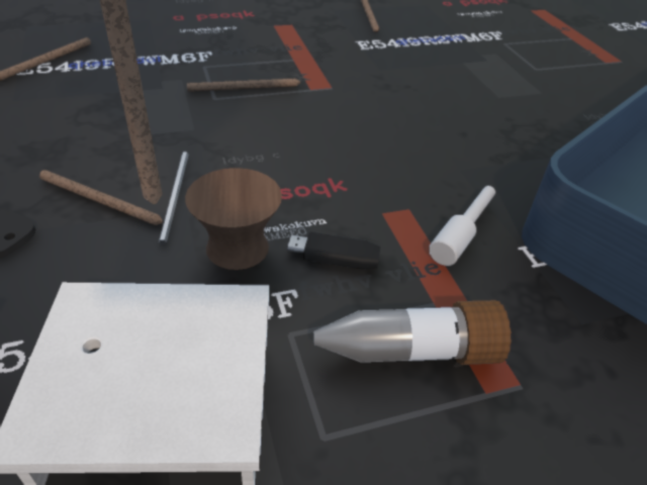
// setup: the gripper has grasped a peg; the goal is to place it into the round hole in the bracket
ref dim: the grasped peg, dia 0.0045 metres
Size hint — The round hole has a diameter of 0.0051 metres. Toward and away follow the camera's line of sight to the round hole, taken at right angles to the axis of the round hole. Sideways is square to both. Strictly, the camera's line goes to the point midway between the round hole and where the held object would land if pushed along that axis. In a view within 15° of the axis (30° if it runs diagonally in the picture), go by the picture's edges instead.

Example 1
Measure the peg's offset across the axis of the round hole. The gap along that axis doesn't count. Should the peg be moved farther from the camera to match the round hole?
No
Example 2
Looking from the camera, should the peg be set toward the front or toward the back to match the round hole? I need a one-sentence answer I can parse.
It should be set toward the front.
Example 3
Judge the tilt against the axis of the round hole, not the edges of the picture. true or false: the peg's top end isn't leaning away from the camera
true
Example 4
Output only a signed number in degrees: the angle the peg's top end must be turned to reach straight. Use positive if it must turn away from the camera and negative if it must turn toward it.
2
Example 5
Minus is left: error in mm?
24.3 mm
